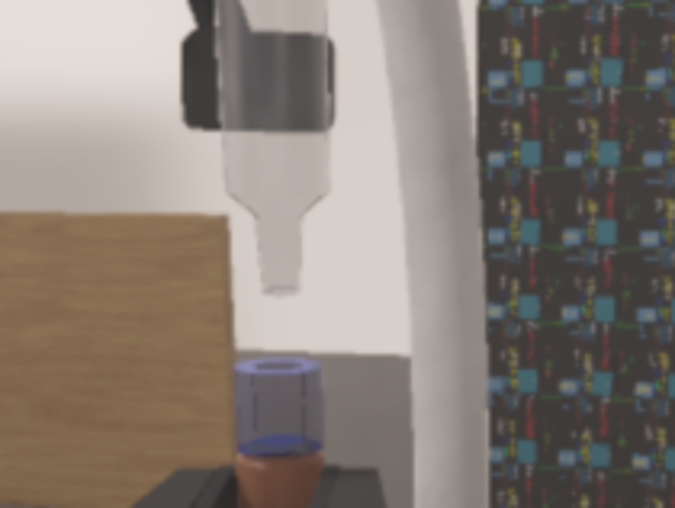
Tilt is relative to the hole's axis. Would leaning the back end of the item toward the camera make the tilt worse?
Yes
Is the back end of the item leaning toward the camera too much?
Yes
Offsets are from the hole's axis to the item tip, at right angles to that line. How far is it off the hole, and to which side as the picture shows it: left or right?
0.7 mm to the right
